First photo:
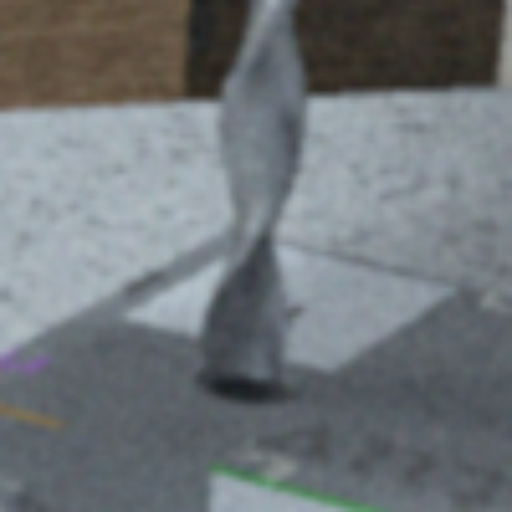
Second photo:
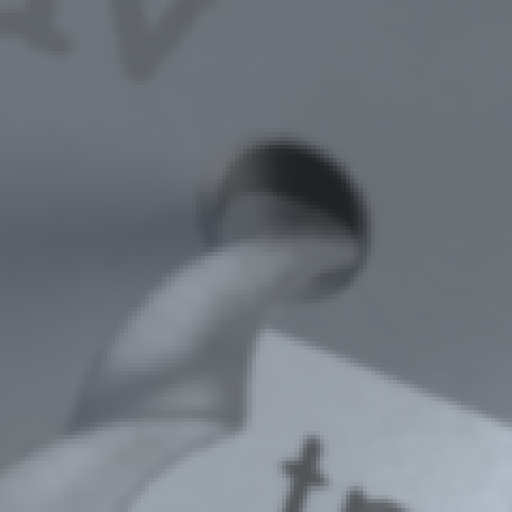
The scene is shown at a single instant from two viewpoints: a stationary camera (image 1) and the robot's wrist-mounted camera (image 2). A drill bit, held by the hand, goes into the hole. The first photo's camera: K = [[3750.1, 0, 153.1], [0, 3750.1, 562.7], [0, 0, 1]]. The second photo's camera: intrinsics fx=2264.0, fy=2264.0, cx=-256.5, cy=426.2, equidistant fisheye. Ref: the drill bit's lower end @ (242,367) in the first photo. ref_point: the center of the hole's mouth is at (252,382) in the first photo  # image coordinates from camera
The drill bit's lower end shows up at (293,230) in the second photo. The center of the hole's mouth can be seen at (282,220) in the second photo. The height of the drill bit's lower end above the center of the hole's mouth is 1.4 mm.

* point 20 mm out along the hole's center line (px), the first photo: (268,185)
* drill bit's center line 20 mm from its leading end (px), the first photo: (258,169)
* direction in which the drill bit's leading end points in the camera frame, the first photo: [-0.06, 0.91, 0.42]
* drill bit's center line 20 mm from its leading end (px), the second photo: (174,386)
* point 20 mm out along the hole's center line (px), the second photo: (164,372)
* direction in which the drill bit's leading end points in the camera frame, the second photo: [0.50, -0.47, 0.73]
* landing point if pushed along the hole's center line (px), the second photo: (300,221)
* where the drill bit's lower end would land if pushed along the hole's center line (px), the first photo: (241,381)
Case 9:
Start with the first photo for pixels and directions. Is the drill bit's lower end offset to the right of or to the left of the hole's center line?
left
